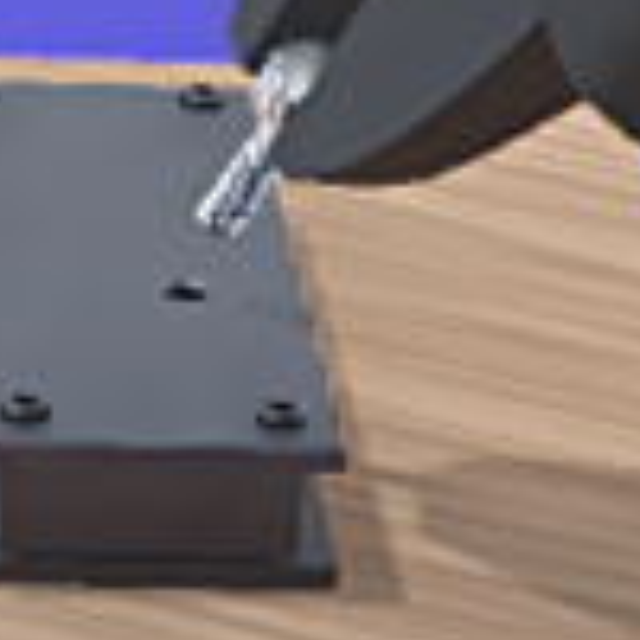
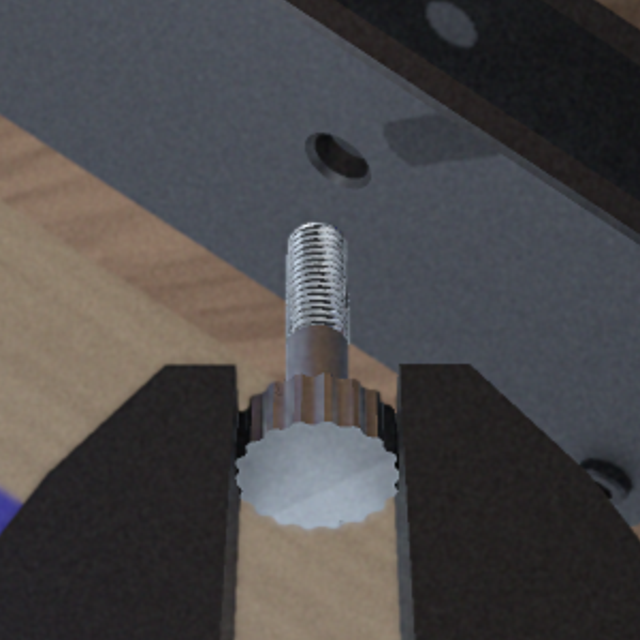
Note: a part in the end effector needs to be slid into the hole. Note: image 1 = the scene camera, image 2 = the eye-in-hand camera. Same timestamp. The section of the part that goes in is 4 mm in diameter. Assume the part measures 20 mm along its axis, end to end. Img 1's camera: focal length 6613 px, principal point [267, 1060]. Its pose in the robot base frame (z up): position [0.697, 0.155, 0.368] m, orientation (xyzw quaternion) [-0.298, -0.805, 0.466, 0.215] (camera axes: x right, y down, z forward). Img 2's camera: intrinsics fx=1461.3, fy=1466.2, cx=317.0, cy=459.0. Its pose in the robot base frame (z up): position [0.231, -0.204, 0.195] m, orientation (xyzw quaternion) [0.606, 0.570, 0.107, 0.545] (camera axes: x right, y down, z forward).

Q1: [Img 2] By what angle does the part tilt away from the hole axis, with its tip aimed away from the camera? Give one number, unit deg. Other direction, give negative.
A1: 25

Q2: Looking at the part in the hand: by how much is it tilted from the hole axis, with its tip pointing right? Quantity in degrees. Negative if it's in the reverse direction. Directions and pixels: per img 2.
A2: -21

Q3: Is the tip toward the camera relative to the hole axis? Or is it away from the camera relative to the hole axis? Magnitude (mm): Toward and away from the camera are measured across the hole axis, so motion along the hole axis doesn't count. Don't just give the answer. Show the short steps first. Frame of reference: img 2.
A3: Img 2: tip at [317, 243], hole at [337, 161]
Img 1: tip at [219, 221], hole at [185, 290]
Let g be the gap along the axis, d the offset away from img 2's camera, and s the offset to the right in img 2
s ≈ 2.0 mm
In img 2 it looks 5.1 mm out along the axis: 0.84 g + 0.54 d - 0.01 s = 5.1
In img 1 it looks 2.7 mm across the axis (right is positive): -1.0 d + 0.04 s = 2.7
Solving: g = 7.8 mm, d = -2.6 mm
So: toward, 2.6 mm

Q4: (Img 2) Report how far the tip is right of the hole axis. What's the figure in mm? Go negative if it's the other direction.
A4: 2.0
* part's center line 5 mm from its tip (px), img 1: [244, 187]
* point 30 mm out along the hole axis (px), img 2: [102, 503]
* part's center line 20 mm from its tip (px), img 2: [317, 473]
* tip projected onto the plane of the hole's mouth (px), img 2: [372, 160]
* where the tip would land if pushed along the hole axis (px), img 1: [213, 299]

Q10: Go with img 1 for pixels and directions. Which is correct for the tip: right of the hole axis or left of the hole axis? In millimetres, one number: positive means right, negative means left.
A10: 2.7
